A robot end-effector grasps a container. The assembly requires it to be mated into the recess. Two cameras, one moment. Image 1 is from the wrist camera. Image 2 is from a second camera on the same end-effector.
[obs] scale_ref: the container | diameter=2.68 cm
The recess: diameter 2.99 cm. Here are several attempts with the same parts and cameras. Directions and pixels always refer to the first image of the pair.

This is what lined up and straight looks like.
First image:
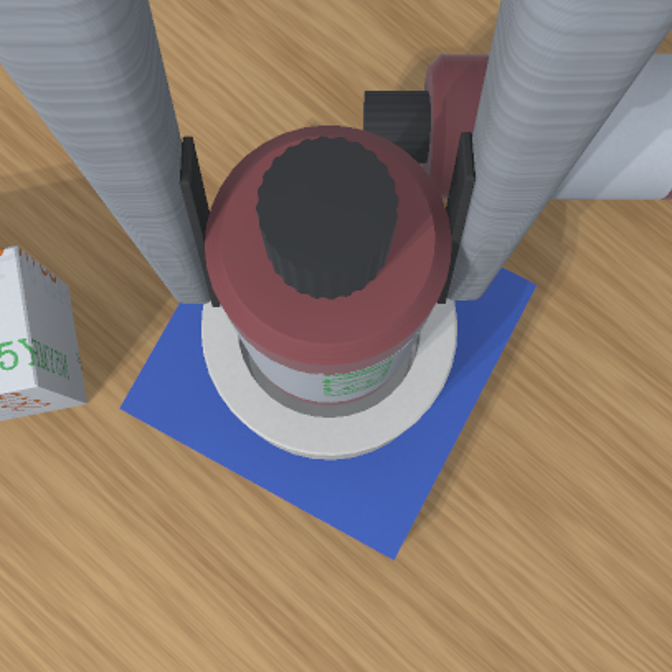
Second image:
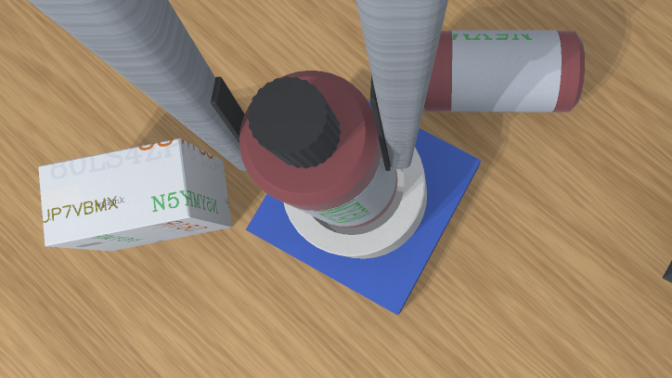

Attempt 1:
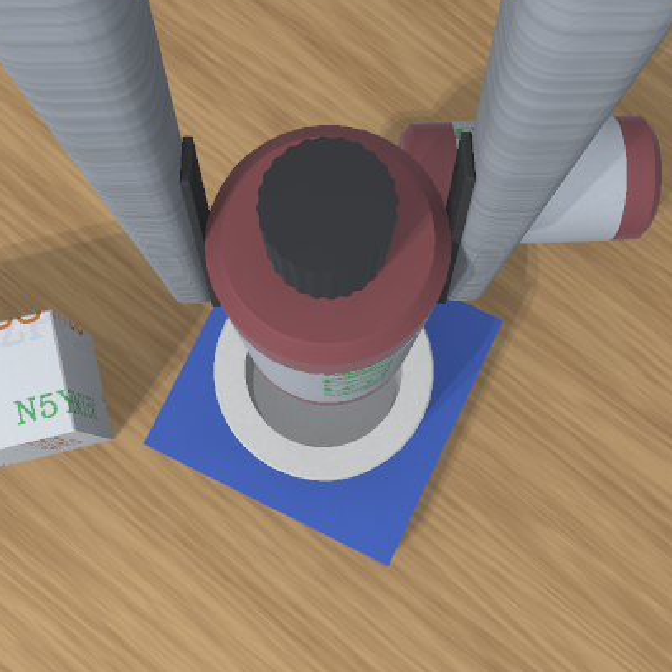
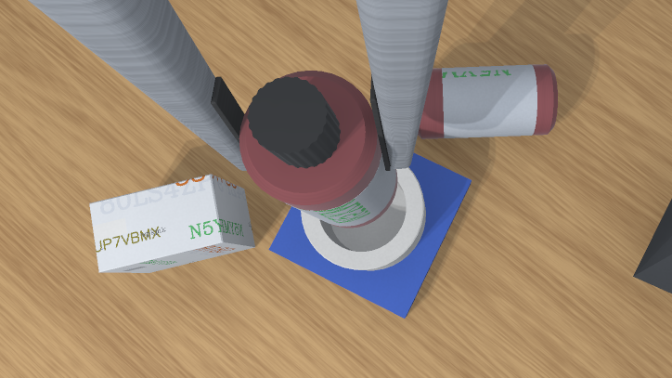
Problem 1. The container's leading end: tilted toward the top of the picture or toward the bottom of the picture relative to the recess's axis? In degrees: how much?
0°

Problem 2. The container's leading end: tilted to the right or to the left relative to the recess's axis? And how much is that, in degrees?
0°

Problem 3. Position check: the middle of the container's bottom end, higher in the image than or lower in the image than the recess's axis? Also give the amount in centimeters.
0.36 cm higher
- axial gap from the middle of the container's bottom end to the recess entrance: 2.87 cm

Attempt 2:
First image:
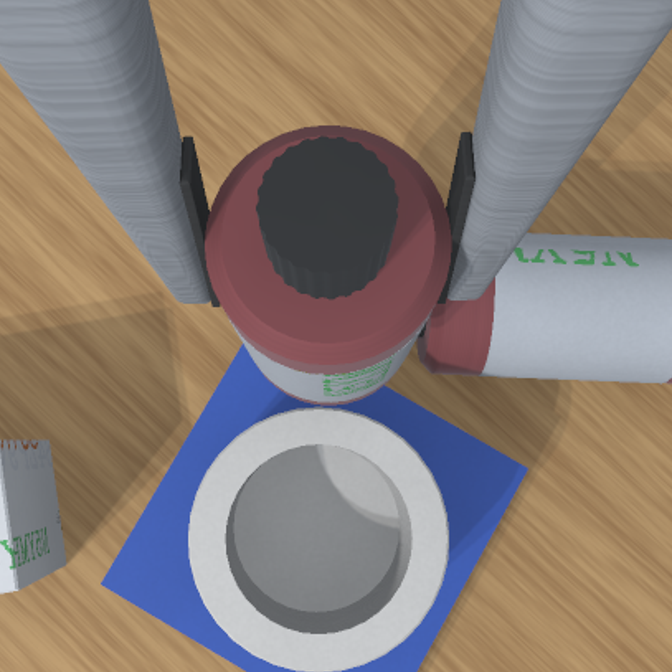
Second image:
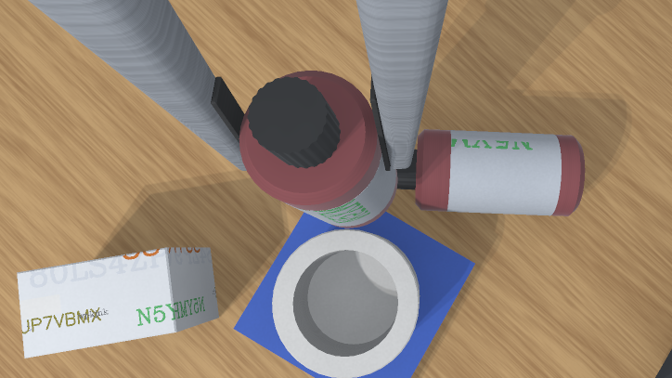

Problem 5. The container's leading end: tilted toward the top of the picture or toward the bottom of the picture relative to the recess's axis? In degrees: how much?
3° down

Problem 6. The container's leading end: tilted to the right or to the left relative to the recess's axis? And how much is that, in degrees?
2° right

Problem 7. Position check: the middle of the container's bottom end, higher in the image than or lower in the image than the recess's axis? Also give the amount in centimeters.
3.42 cm higher
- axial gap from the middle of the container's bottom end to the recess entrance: 0.28 cm

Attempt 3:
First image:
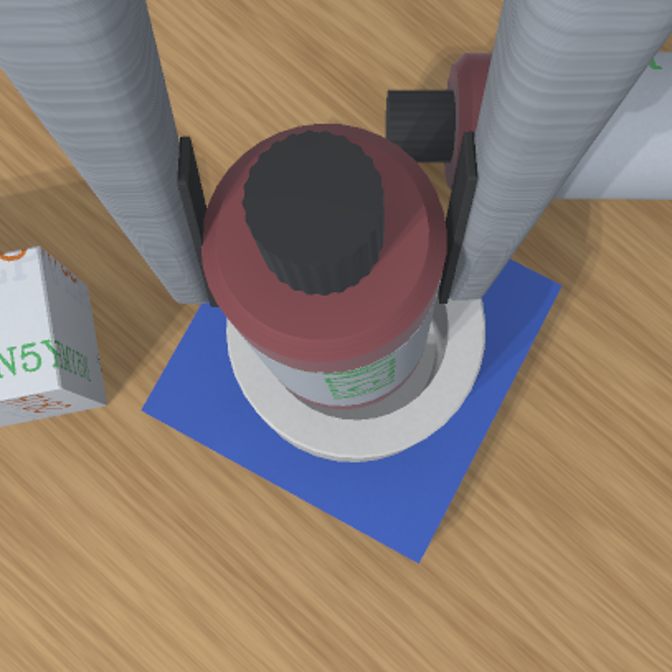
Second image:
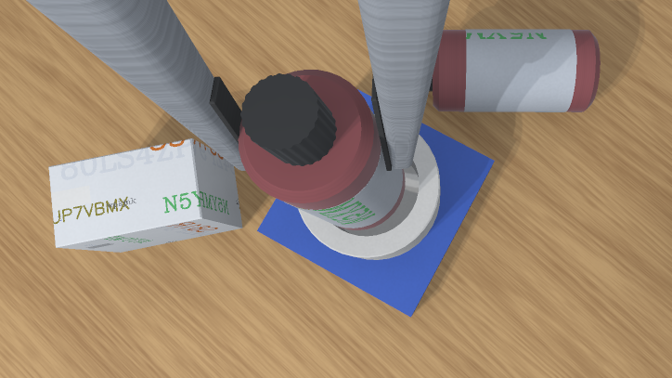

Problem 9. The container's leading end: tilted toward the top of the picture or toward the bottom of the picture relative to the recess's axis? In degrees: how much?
1° down

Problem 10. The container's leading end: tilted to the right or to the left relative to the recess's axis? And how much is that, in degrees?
3° right

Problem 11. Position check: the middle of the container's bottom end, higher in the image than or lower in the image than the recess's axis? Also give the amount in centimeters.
0.02 cm lower
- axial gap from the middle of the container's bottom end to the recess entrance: 0.09 cm
